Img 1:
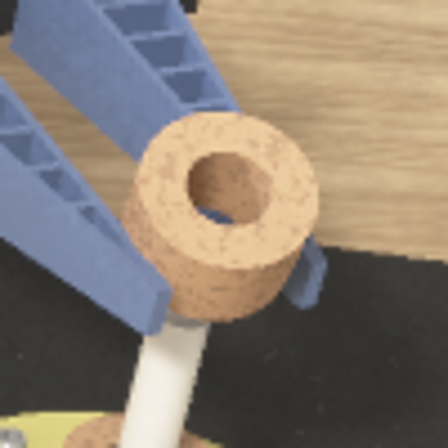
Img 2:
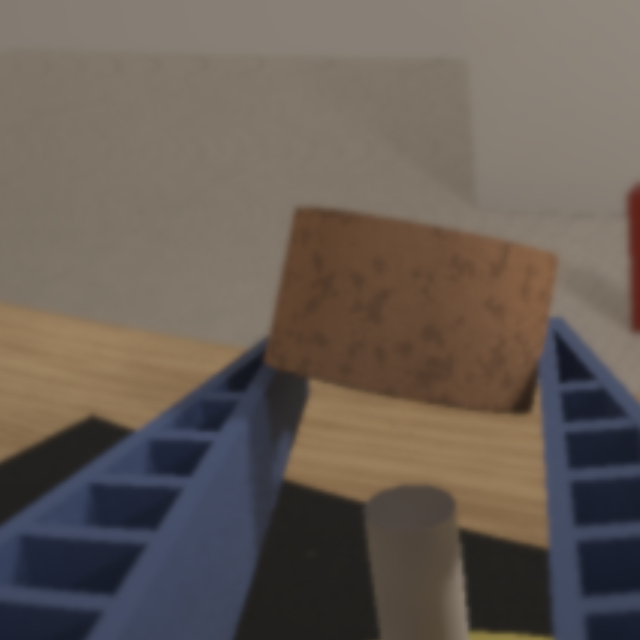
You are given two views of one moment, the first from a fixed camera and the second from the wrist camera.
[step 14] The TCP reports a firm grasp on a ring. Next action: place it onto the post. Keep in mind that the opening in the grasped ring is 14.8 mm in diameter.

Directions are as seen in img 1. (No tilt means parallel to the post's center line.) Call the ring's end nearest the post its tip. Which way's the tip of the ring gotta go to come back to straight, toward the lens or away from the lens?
Toward
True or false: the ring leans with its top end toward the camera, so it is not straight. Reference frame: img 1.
True
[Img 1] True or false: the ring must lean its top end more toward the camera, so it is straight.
False
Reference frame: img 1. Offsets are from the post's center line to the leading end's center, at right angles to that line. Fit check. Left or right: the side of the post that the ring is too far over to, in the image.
Right
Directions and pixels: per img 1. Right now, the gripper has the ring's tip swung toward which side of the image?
Left
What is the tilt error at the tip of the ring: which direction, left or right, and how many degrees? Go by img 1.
Left, 5°
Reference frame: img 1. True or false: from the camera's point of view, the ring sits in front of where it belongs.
True
